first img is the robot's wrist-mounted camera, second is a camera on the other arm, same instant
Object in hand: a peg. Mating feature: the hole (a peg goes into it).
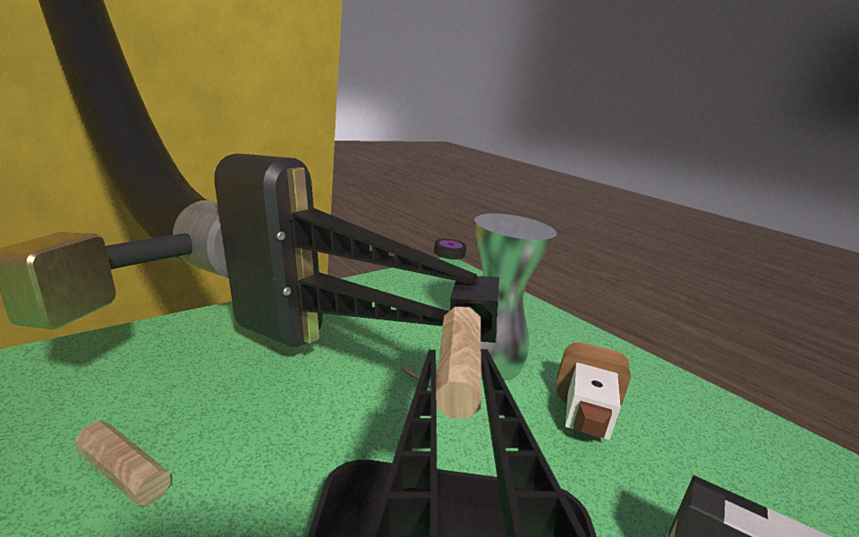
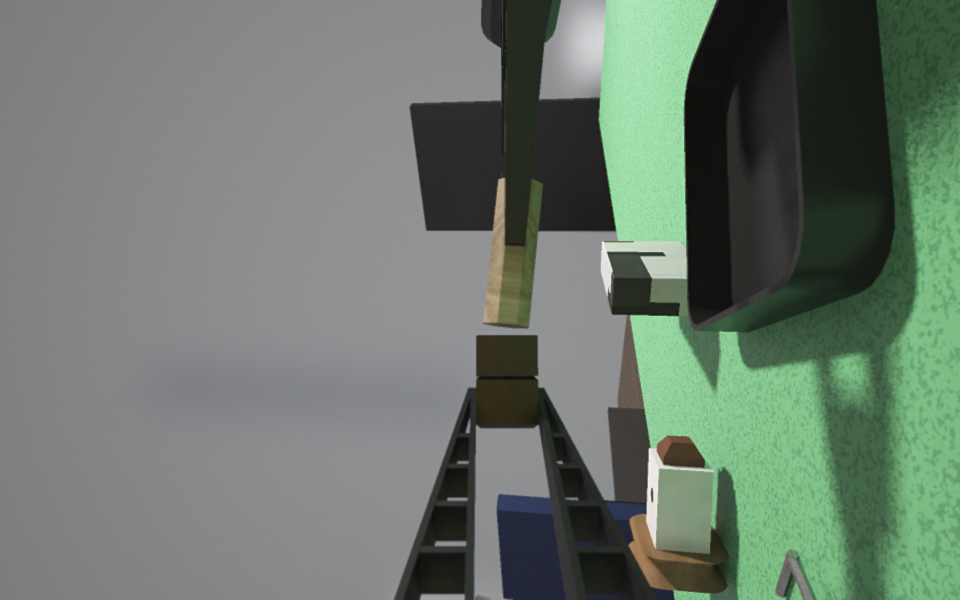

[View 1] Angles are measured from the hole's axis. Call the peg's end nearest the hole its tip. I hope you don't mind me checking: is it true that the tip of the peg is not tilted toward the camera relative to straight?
No
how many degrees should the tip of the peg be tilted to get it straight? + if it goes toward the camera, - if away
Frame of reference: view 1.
-5°
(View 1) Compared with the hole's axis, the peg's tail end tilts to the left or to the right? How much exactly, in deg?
5 degrees right
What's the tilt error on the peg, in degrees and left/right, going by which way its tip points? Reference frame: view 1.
5° left
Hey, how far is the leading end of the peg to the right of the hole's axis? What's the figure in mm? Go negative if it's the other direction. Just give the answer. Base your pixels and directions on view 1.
-4
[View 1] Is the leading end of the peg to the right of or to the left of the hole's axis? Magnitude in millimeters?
4 mm left
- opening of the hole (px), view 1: (473, 320)
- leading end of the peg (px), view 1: (462, 322)
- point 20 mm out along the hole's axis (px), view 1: (469, 342)
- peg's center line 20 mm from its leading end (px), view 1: (460, 349)
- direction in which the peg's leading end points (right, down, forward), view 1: [0.09, -0.42, 0.90]
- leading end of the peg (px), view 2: (505, 325)
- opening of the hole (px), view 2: (505, 334)
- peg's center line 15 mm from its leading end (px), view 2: (510, 281)
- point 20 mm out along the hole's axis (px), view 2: (505, 277)
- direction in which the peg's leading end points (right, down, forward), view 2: [-0.11, 0.99, -0.13]
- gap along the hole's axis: 3 mm
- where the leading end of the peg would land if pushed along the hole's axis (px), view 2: (505, 334)
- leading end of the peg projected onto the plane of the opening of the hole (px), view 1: (462, 319)
